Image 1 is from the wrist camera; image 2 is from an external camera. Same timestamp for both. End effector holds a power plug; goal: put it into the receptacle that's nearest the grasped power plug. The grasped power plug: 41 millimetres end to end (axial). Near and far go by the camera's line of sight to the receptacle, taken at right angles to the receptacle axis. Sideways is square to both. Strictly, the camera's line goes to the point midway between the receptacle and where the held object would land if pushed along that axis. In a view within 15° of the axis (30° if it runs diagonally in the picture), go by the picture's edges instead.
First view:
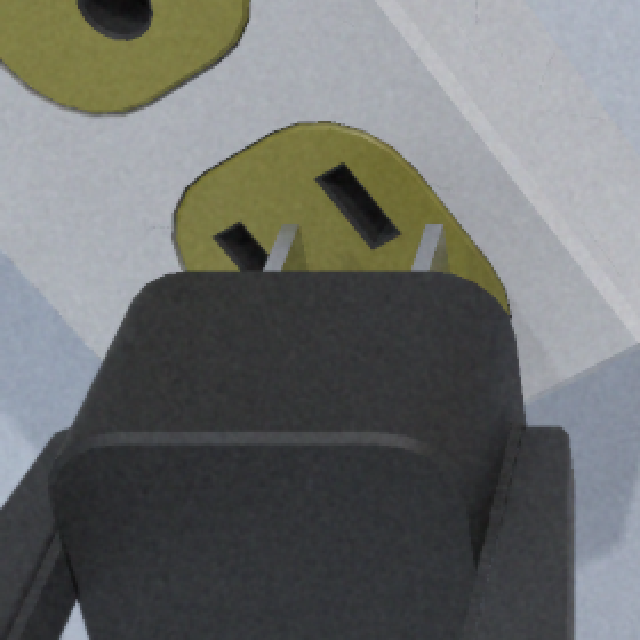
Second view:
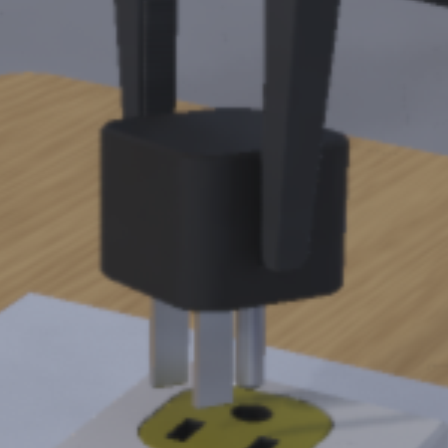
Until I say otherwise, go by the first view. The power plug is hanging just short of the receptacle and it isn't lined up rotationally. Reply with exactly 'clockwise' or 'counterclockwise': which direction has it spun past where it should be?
clockwise

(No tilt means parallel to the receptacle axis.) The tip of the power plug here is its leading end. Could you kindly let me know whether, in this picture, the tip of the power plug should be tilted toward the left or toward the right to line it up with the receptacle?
The tip should be tilted toward the right.

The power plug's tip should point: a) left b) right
b

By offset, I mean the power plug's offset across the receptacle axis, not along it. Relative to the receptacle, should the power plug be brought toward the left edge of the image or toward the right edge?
It should be brought toward the left edge.

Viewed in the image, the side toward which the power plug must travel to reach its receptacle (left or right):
Left

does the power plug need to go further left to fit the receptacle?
yes

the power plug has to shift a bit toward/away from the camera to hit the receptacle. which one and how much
away, 3 mm

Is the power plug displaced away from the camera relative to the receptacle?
No

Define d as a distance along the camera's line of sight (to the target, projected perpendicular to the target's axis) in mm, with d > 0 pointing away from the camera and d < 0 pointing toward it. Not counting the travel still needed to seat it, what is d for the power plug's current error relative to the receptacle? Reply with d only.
-3
